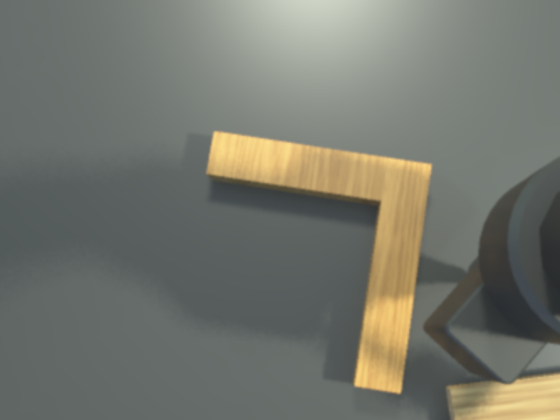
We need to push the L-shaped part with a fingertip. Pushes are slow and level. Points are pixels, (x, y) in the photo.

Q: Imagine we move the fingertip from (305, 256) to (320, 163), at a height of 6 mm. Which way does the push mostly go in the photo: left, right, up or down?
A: up

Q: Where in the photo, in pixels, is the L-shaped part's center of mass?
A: (350, 227)

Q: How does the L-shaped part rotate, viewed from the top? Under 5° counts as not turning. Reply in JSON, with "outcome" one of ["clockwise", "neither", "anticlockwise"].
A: {"outcome": "clockwise"}
